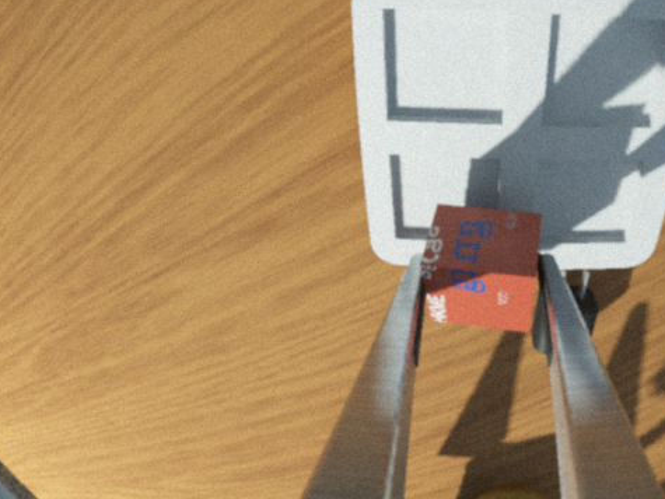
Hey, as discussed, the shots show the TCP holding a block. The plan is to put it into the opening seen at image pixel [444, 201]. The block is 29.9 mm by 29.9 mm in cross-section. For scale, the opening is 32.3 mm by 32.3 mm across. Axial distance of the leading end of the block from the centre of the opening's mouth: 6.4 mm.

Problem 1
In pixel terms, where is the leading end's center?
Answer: x=489, y=240
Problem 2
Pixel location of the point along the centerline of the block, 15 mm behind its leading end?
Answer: x=482, y=281
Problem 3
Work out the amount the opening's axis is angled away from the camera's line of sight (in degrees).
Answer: 36.9
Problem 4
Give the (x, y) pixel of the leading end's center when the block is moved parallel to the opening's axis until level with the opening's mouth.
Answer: x=489, y=227
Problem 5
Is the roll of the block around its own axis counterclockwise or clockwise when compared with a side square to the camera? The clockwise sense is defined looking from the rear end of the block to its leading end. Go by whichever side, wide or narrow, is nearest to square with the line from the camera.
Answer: counterclockwise
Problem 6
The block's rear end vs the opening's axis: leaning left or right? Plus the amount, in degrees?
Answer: 7.9° left
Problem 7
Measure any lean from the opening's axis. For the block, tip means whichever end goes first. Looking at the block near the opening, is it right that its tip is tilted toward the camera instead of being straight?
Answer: Yes
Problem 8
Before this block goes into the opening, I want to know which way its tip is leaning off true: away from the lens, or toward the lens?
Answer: Toward the lens
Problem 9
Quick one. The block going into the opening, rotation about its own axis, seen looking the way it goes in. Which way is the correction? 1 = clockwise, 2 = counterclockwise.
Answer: 1
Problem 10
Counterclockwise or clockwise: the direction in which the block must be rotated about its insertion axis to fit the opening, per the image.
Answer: clockwise
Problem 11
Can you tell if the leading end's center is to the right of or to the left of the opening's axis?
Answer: right
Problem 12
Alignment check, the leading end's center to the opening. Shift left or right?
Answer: left
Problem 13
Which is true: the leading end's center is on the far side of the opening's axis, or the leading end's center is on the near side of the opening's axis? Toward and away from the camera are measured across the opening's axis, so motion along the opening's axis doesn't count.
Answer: far side
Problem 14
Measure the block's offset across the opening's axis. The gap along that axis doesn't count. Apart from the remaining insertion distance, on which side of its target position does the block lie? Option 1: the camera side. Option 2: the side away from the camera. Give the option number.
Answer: 2
